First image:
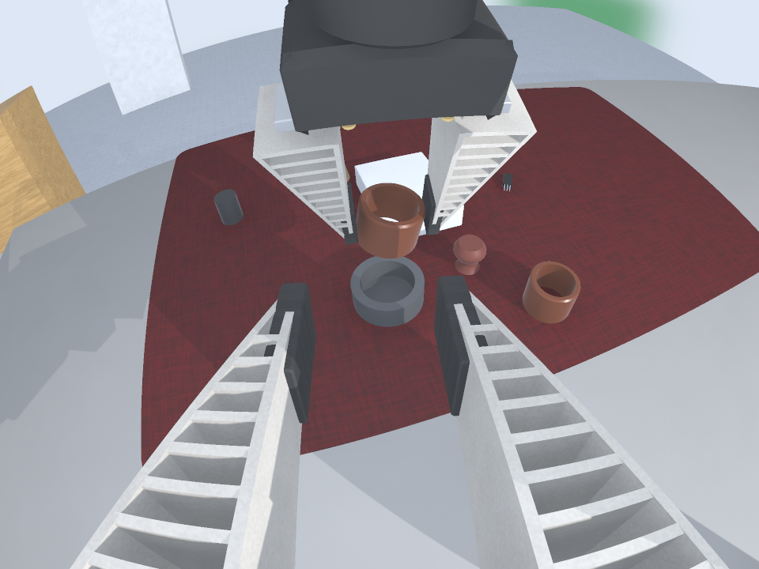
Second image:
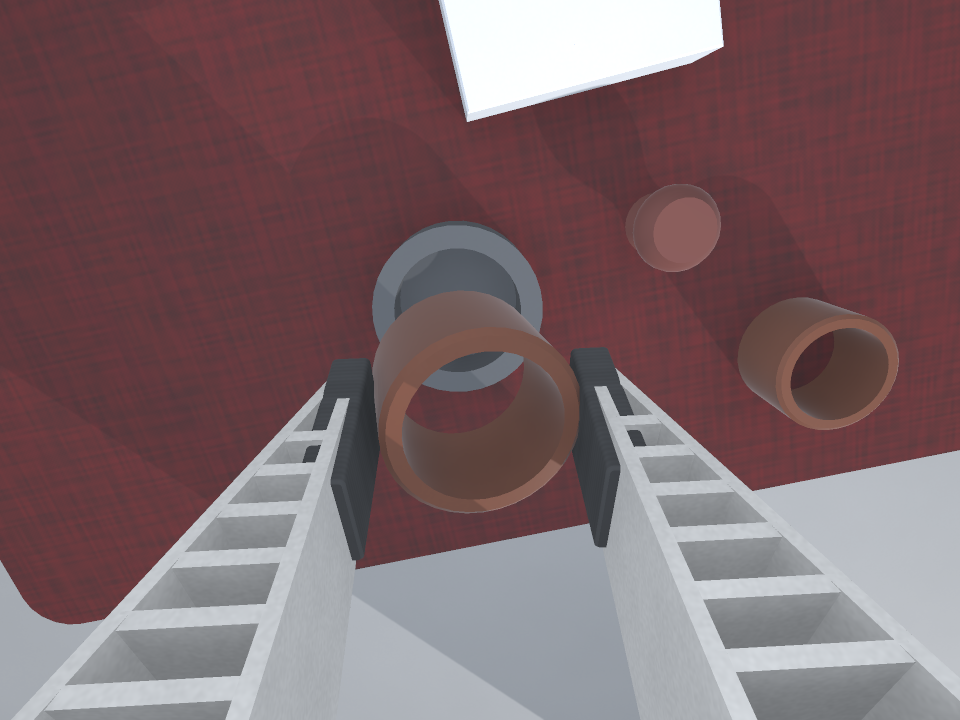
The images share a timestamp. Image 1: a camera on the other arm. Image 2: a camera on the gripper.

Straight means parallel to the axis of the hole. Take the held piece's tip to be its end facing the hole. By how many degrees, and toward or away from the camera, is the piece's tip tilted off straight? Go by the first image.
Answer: 3 degrees, away from the camera.

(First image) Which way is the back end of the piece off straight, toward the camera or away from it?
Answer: Toward the camera, by 3°.

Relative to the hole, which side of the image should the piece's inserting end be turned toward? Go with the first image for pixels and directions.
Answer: Right

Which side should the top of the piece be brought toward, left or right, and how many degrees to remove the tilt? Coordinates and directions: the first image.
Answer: Left, 11°

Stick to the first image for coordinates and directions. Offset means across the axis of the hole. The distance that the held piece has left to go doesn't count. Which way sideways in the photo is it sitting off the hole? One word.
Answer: right

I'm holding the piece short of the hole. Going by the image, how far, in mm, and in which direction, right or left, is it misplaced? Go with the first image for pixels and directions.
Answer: 0.8 mm, right

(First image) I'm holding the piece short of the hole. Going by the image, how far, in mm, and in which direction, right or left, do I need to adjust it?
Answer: 0.8 mm, left

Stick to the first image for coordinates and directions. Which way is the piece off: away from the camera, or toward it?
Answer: toward

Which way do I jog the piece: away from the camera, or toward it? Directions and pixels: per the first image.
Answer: away

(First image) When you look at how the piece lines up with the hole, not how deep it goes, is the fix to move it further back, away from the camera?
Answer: Yes
